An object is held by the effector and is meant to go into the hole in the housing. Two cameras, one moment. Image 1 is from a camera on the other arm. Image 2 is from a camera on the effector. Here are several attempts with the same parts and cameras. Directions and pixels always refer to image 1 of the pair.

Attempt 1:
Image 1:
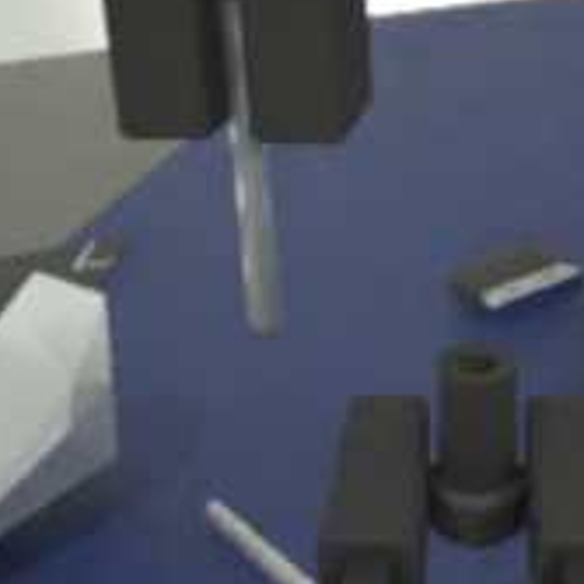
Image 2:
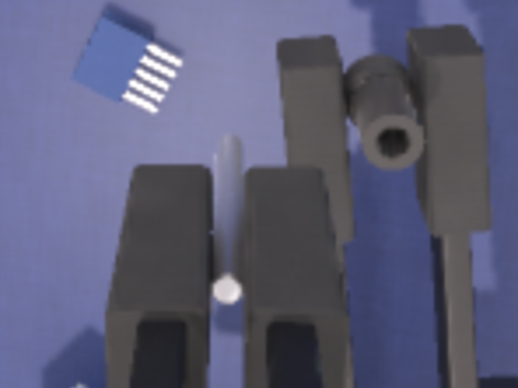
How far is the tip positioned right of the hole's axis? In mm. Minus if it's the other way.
-26

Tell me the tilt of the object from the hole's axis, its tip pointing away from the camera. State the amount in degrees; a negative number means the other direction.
0

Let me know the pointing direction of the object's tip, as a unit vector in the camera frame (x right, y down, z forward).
[0.02, 0.92, 0.38]

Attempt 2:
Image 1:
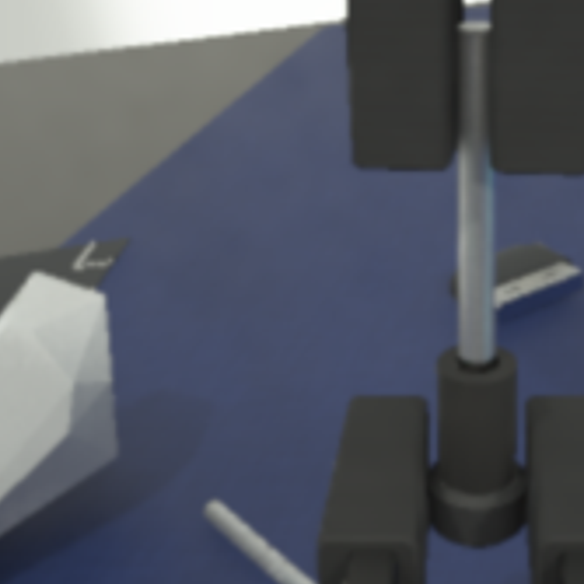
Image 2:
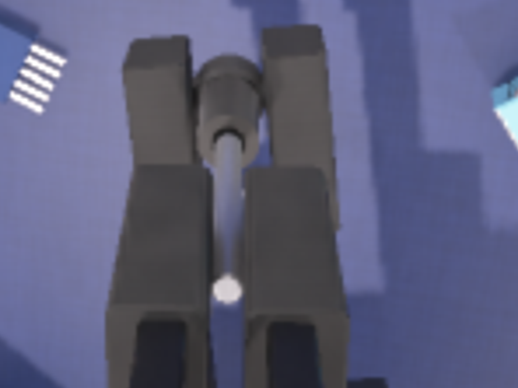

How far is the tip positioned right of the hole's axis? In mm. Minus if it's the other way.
0

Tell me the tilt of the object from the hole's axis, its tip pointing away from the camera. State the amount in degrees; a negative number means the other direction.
0

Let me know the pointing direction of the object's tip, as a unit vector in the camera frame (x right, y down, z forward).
[0.02, 0.92, 0.38]

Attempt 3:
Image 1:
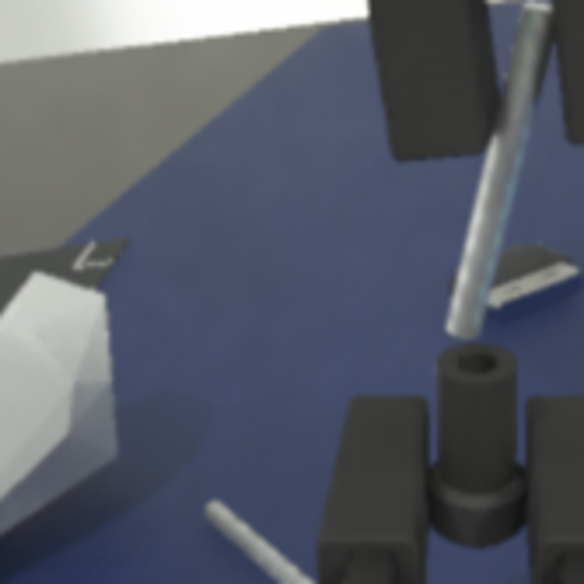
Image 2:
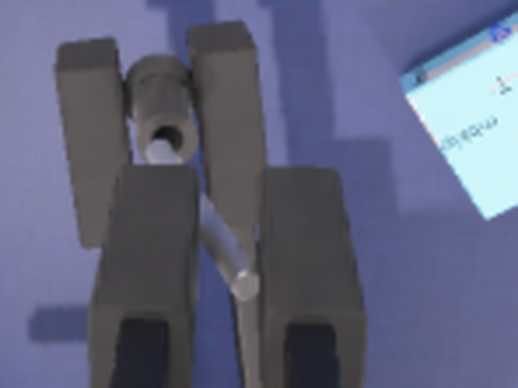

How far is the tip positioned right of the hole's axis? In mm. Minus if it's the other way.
-2

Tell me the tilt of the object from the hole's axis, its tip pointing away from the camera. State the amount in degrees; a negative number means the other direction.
1

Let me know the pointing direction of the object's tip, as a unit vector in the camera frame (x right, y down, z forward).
[-0.20, 0.90, 0.40]

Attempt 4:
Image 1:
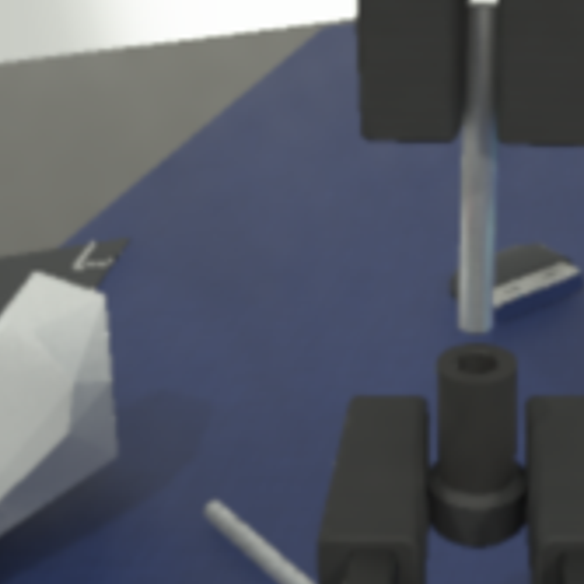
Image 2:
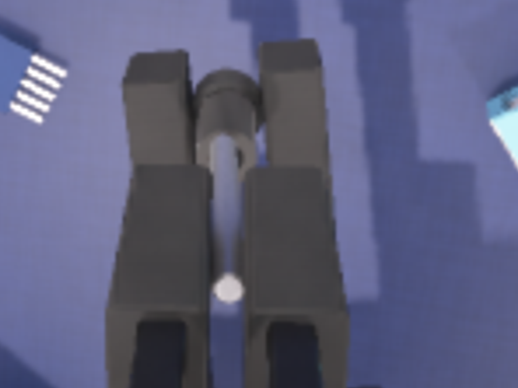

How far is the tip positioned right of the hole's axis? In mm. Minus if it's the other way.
0

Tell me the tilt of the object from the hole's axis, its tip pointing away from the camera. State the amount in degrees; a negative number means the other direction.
0

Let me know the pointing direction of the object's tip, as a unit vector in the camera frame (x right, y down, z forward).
[-0.01, 0.92, 0.38]

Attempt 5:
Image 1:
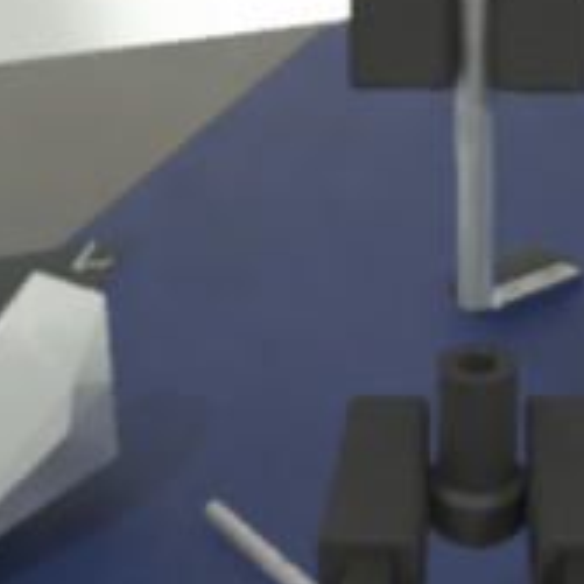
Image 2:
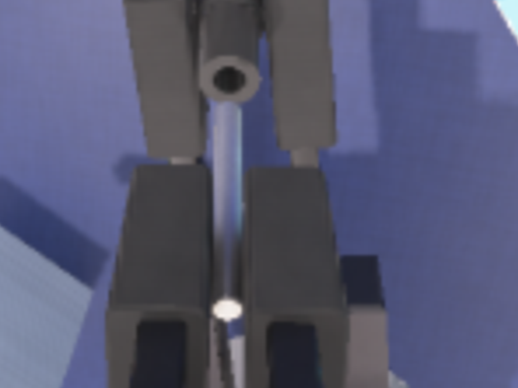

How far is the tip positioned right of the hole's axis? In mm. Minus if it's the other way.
0

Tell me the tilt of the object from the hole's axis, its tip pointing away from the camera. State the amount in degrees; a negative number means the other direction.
0

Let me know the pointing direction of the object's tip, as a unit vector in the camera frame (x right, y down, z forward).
[0.01, 0.92, 0.38]
